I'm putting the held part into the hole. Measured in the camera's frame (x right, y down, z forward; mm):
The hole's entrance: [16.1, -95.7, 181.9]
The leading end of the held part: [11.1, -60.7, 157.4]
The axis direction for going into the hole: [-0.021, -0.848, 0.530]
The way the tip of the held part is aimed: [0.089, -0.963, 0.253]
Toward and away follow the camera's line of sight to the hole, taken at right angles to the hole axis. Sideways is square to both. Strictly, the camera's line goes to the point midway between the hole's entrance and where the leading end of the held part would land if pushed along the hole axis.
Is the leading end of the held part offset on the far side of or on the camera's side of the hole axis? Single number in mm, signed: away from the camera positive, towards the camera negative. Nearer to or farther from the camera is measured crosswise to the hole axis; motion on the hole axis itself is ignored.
-3
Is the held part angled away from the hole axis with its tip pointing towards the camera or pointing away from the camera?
Towards
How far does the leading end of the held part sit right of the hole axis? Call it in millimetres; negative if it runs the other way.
-5
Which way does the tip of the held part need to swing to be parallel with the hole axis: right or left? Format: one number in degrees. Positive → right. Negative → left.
-9
